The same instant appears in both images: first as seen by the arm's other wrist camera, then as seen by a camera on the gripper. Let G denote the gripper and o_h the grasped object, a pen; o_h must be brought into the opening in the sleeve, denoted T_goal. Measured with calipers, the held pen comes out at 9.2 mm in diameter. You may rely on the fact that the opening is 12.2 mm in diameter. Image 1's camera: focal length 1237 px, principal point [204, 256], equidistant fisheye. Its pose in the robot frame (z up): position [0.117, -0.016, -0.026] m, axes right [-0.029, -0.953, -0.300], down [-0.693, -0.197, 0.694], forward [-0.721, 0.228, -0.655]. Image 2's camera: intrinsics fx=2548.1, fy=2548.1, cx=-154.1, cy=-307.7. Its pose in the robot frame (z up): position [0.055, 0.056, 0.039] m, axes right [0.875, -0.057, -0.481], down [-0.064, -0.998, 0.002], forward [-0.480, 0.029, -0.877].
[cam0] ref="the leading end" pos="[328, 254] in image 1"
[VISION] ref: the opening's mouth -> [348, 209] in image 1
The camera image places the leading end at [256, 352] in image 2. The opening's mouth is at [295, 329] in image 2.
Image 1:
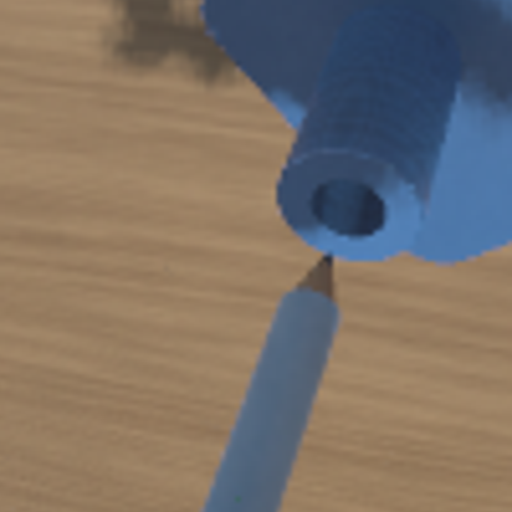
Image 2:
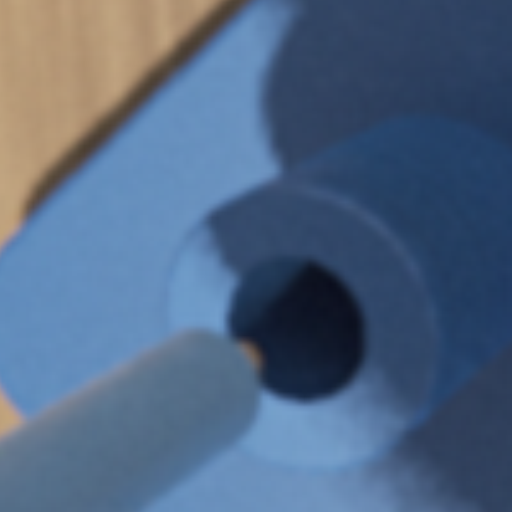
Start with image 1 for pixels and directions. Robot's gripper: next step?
It's lined up and straight, so guide it straight in.
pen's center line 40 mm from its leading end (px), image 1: [255, 469]
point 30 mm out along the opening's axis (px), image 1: [300, 353]
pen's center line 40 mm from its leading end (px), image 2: [45, 493]
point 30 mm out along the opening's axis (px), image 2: [159, 421]
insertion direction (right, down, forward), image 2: [0.48, 0.00, 0.88]
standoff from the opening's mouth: 10.8 mm
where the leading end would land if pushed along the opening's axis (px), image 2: [300, 322]
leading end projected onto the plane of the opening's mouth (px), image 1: [344, 206]
